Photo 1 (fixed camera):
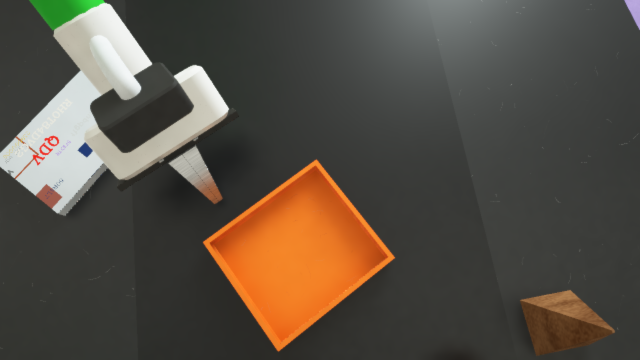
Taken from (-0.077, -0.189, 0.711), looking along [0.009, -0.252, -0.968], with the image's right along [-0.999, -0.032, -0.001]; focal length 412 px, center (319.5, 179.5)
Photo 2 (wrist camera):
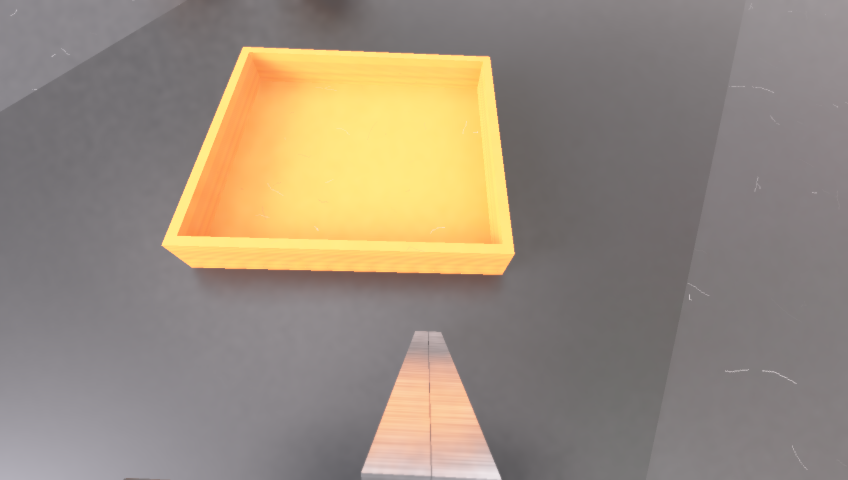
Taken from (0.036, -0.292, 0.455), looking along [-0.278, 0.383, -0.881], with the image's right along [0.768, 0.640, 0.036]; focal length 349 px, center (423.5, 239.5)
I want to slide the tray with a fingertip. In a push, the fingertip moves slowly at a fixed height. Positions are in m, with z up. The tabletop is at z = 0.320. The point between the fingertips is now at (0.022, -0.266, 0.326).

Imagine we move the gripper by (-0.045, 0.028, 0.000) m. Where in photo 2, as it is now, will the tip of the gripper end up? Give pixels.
(389, 218)

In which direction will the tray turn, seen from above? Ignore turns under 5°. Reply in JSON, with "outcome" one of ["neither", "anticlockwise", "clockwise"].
{"outcome": "neither"}
